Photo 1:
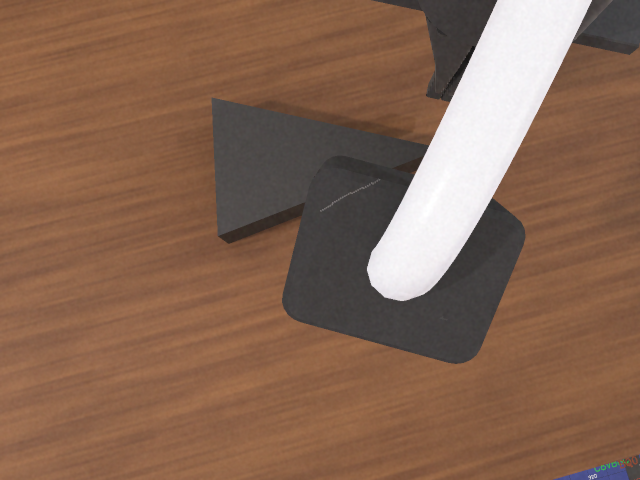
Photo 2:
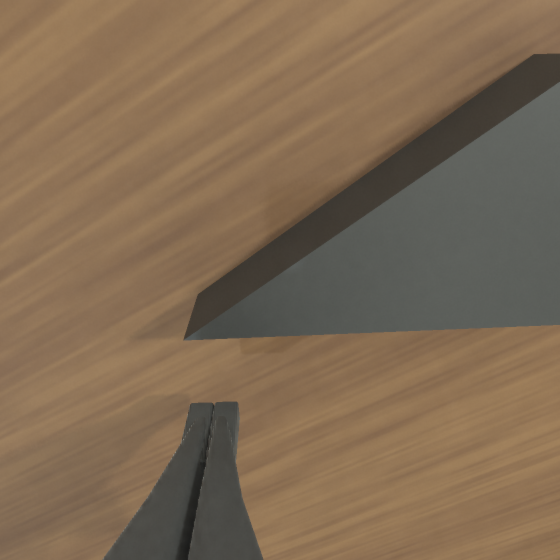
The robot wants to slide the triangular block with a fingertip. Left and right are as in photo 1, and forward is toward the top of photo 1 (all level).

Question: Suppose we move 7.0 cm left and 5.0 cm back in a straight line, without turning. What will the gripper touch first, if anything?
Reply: The triangular block
